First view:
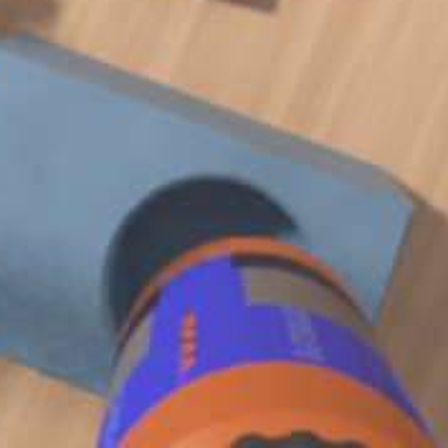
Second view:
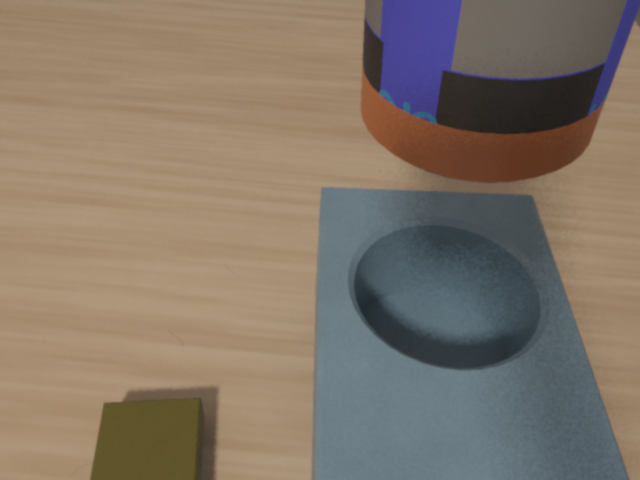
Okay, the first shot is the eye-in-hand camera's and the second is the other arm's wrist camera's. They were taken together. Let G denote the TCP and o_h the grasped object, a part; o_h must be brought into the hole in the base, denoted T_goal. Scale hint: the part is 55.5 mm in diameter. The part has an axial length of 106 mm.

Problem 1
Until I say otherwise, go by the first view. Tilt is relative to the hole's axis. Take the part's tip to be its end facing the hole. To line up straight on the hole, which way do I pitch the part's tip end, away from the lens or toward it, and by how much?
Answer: Toward the lens, 2°

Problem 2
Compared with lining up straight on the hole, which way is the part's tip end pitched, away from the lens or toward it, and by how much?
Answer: Away from the lens, 2°

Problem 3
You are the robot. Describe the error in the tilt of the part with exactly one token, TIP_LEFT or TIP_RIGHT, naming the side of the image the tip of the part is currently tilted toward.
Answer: TIP_LEFT

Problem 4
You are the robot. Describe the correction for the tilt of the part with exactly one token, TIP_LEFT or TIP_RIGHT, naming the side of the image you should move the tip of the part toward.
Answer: TIP_RIGHT

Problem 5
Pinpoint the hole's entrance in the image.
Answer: (212, 289)

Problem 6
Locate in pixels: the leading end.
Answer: (245, 372)

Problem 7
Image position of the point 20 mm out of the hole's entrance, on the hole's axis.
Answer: (211, 315)

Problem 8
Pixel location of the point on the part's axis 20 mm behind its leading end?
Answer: (251, 411)

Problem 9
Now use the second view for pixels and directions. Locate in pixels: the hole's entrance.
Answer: (447, 285)

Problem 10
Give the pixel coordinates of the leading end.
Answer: (472, 116)

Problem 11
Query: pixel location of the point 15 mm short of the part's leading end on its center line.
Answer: (483, 60)

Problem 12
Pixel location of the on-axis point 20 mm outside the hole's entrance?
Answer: (460, 238)

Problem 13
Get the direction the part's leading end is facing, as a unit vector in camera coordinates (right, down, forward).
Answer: [0.01, 0.71, 0.71]

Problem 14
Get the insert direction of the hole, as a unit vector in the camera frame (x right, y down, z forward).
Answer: [-0.04, 0.70, 0.72]

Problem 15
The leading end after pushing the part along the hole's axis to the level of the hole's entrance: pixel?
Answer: (434, 267)

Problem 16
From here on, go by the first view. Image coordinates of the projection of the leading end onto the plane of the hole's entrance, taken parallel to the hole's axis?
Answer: (240, 286)

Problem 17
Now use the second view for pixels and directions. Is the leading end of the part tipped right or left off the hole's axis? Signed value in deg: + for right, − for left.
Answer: 3

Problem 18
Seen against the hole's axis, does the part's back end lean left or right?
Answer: Left
